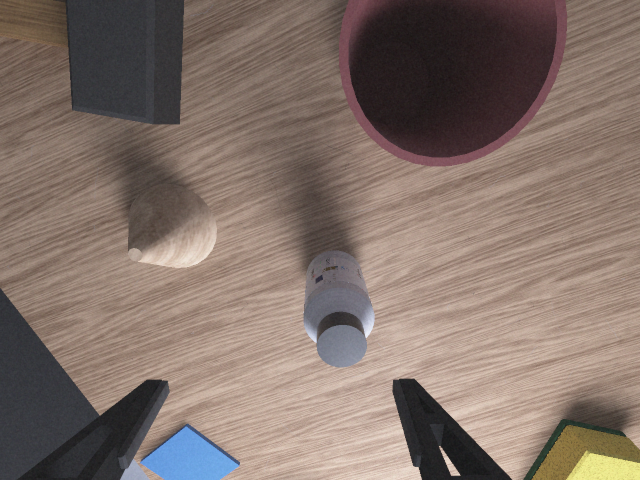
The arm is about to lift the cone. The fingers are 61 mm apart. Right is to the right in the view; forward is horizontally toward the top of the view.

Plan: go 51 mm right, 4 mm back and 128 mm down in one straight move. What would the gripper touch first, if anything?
Nothing
